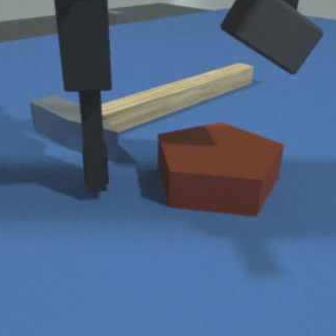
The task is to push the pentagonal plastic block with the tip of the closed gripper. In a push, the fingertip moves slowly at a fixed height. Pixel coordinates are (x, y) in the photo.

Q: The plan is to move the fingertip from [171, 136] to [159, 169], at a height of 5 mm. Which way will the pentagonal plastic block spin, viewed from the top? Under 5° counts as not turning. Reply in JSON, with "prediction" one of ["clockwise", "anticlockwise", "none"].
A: {"prediction": "anticlockwise"}
